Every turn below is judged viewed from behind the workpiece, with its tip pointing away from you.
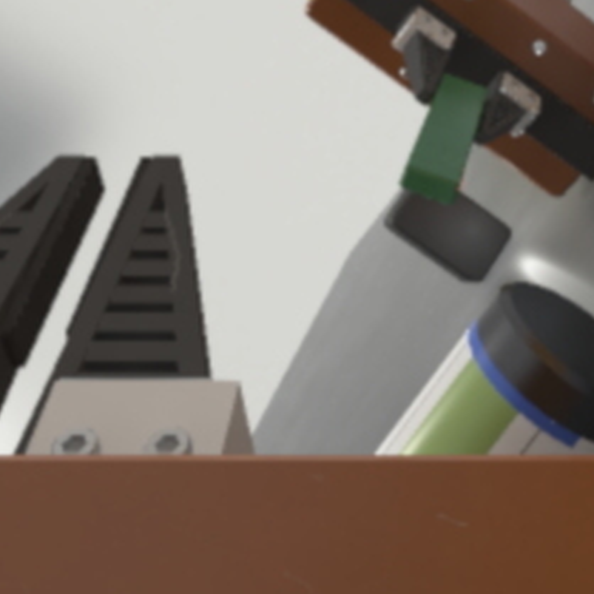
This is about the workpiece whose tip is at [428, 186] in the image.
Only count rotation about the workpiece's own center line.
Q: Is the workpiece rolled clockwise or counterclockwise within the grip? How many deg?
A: Clockwise, 17°
